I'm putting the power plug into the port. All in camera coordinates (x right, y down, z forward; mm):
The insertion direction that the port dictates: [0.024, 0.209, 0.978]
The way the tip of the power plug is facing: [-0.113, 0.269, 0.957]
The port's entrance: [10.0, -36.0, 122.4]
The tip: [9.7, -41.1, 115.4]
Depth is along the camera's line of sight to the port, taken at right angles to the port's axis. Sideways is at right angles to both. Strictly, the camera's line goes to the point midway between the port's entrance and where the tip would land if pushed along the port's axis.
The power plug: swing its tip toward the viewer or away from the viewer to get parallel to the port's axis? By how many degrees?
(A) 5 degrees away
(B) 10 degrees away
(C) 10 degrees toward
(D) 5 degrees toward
A
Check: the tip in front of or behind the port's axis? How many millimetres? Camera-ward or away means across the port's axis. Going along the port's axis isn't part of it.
behind, 3.5 mm
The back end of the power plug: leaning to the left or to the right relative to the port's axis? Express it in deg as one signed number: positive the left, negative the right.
-7
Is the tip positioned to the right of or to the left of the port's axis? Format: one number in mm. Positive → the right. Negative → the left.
-0.5
